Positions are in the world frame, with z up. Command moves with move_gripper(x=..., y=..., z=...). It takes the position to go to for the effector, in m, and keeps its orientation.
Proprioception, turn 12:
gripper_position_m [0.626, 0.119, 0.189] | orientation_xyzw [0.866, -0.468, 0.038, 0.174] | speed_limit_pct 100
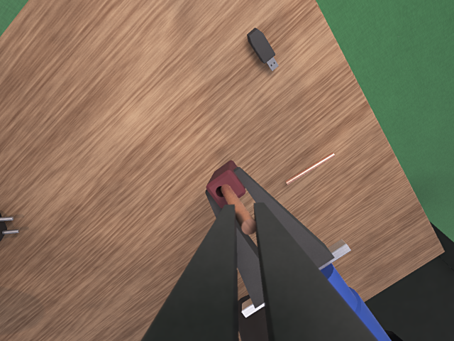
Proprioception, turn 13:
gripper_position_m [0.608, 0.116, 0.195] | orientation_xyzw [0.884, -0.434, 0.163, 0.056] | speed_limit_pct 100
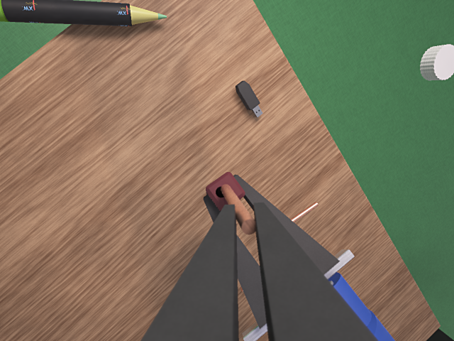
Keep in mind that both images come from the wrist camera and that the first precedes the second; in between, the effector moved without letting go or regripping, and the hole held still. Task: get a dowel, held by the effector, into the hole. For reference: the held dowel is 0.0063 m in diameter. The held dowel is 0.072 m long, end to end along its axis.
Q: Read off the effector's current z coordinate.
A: 0.195 m
